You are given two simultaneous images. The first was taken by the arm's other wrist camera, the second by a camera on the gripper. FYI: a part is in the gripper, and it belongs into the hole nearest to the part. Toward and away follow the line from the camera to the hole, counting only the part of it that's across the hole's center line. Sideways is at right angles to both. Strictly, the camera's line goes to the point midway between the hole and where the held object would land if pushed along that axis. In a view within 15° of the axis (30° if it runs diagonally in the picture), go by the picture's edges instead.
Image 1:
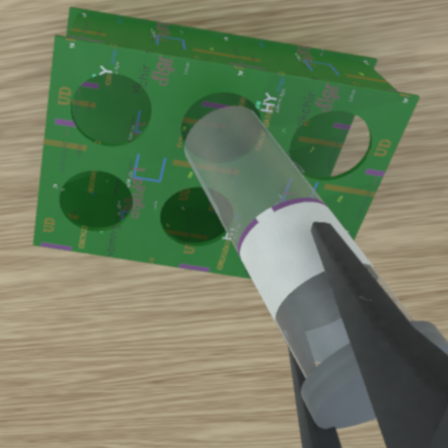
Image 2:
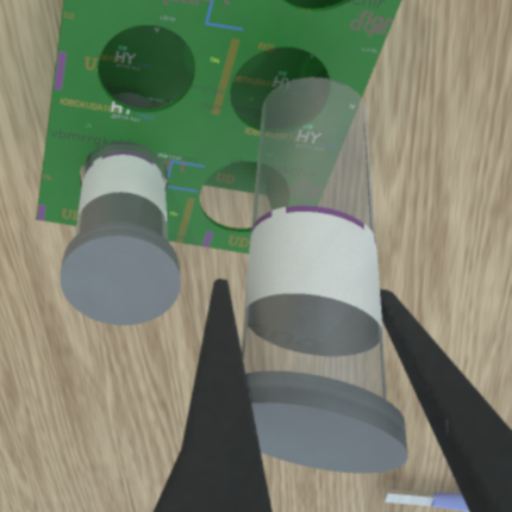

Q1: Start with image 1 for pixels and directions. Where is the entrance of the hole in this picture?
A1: [221, 129]
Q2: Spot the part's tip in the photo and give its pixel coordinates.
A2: [221, 136]
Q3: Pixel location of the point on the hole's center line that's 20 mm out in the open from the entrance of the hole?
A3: [229, 157]
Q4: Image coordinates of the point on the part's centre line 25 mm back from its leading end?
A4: [255, 190]
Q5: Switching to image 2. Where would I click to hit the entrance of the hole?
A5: [279, 91]
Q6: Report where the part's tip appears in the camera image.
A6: [313, 110]
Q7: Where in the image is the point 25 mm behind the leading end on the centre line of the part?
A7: [312, 183]
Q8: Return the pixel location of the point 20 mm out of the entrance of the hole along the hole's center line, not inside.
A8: [294, 126]
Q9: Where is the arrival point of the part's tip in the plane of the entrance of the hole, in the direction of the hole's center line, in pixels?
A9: [299, 84]
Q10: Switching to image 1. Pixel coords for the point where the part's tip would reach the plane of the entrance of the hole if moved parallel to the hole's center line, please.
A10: [215, 115]
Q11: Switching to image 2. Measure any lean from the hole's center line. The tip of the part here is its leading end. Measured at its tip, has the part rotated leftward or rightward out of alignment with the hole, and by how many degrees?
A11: Rightward, 18.2°
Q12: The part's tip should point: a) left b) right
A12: a
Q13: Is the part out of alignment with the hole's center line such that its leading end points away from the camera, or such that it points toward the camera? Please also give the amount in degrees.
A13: 10.4° toward
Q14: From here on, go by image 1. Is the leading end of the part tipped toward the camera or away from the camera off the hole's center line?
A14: Toward
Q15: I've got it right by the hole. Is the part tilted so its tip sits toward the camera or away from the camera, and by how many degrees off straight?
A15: Tip toward the camera, 16.3°
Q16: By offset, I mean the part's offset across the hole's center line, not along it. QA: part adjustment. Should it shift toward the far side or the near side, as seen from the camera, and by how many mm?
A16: Far side, 6.0 mm
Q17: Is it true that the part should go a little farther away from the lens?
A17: Yes
